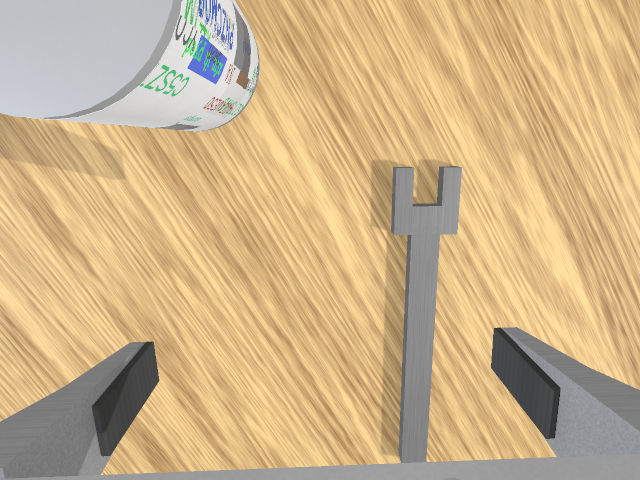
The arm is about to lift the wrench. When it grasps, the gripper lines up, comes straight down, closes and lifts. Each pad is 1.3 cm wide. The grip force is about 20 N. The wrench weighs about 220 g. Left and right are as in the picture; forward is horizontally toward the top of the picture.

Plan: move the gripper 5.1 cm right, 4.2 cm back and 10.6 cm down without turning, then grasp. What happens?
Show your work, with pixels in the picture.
Open fingertips: (325, 328) and (493, 321)
Their height above the table: 0.5 cm
Way in: clear.
The fingers overlap it by 0.4 cm from their tips.
Width at the pads: 1.5 cm
Once gripped, the pads press on it head-on.
Weight: about 220 g
Center of mass: (419, 315), 0.6 cm horizontally from the middle of where it's gripped
The pads can hold that.
Answer: It's held firmly, and lifts cleanly.
